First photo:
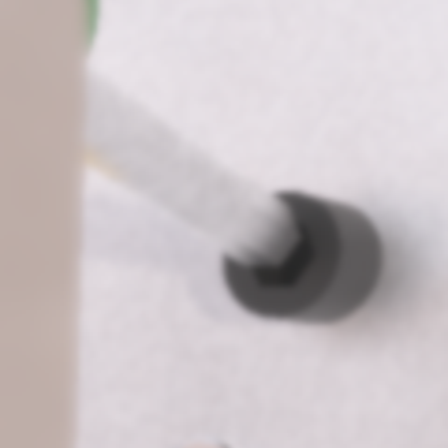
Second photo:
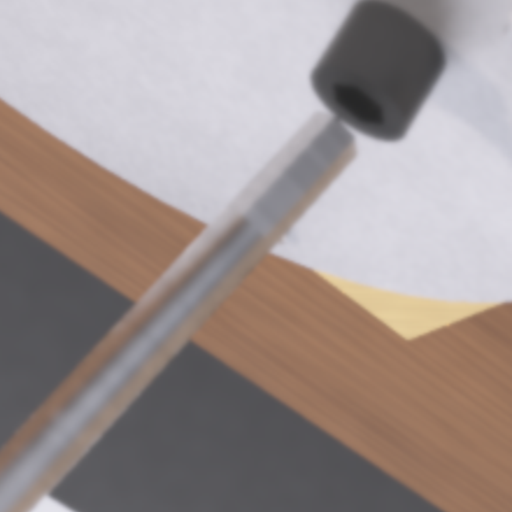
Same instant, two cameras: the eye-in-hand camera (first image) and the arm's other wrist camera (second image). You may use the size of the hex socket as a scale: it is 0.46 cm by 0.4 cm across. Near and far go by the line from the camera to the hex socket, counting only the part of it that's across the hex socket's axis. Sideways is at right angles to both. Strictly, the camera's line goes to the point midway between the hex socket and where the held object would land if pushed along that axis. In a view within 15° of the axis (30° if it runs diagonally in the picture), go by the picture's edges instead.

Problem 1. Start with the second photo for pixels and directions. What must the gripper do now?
Swing the held screwdriver's tail end 10° right and 5° towards the camera, pivoting on its tip. Move the held screwdriver 1 mm towards the camera. Then guide it straight in.
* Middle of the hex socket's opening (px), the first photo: [281, 254]
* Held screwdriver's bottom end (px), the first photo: [267, 236]
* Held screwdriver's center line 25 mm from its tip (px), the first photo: [127, 141]
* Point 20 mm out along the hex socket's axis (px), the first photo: [111, 221]
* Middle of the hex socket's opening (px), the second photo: [358, 104]
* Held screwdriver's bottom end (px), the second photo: [338, 131]
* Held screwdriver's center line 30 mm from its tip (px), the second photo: [53, 440]
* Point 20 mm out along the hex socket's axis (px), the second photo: [217, 333]
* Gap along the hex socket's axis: 2 mm
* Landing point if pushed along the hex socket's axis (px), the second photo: [353, 107]
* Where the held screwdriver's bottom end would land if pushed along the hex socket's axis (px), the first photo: [283, 239]
